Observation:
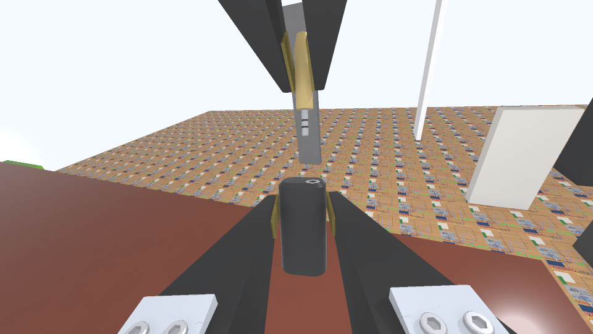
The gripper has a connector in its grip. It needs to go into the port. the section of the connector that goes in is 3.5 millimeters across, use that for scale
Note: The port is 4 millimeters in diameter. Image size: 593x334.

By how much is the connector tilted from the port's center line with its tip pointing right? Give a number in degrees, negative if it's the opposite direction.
+0.3

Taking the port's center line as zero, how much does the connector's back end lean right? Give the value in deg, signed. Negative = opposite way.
-0.3

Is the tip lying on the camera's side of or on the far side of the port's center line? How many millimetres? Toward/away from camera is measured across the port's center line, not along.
Hard to tell from this view: somewhere between 2.0 mm to the far side and 12.0 mm to the far side. I'd look again from closer, or from another side.

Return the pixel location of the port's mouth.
[312, 181]

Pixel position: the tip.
[305, 135]

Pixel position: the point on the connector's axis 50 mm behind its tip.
[302, 35]

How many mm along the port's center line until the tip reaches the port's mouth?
24.2 mm

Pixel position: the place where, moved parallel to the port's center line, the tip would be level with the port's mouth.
[306, 179]

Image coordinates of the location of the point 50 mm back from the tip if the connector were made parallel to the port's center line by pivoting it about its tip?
[302, 34]
